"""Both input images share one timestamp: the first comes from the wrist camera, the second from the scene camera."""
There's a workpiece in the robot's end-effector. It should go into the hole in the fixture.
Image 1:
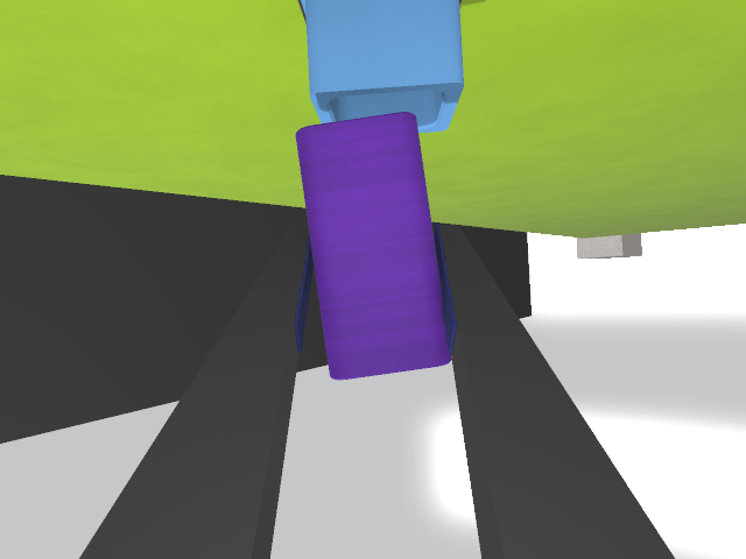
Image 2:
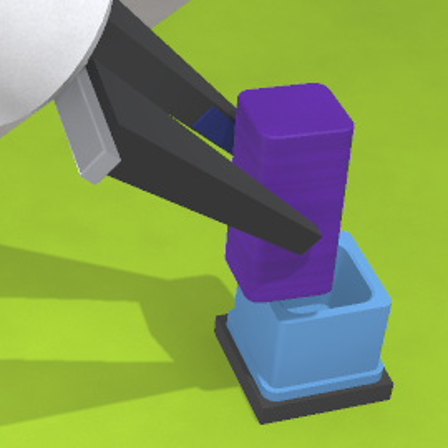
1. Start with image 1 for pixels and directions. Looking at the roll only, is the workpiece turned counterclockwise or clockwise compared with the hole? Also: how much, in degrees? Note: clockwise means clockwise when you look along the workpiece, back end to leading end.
Clockwise, 2.5 degrees
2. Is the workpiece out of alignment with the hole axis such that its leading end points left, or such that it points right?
Left
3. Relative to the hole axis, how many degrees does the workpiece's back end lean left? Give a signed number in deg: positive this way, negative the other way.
-5.2
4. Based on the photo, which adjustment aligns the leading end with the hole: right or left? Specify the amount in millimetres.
Right, 9 mm
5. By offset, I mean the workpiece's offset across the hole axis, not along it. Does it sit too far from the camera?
No.
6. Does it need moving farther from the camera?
Yes.
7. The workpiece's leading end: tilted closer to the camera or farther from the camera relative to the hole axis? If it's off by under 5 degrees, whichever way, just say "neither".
neither
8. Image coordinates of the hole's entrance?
[386, 114]
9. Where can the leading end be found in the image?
[356, 136]
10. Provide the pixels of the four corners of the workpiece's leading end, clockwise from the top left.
[294, 127], [415, 109], [406, 143], [310, 158]
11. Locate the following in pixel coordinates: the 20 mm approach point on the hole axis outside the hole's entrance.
[390, 181]
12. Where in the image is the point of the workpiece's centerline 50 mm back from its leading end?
[384, 327]
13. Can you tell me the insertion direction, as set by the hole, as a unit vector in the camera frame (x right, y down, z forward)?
[-0.05, -1.00, 0.01]
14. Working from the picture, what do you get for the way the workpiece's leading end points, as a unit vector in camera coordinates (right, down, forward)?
[-0.14, -0.99, 0.01]
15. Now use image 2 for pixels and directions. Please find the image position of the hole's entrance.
[315, 275]
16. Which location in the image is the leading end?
[277, 273]
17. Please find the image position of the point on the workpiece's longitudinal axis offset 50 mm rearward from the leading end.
[292, 135]
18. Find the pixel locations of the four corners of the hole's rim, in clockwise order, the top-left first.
[254, 253], [341, 239], [377, 298], [288, 314]
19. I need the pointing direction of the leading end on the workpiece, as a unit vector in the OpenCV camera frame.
[-0.03, 0.74, 0.67]
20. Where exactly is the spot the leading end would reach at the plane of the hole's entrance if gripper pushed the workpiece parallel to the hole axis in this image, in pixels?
[274, 300]
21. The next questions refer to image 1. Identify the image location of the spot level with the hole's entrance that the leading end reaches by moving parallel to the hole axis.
[354, 93]
